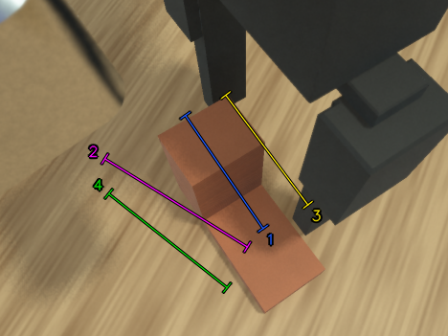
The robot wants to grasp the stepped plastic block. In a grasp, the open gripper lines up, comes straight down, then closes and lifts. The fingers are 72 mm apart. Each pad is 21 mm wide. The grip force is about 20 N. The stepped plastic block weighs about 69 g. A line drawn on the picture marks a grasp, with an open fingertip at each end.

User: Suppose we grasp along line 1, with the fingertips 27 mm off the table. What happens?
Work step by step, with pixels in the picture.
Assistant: Open fingertips: (185, 115) and (263, 228)
Way in: clear.
The fingers overlap it by 28 mm from their tips.
Width at the pads: 28 mm
Once gripped, the pads press on it head-on.
Weight: about 69 g
Center of mass: (229, 191), 12 mm horizontally from the middle of where it's gripped
The pads can hold that.
Answer: It's held firmly, and lifts cleanly.
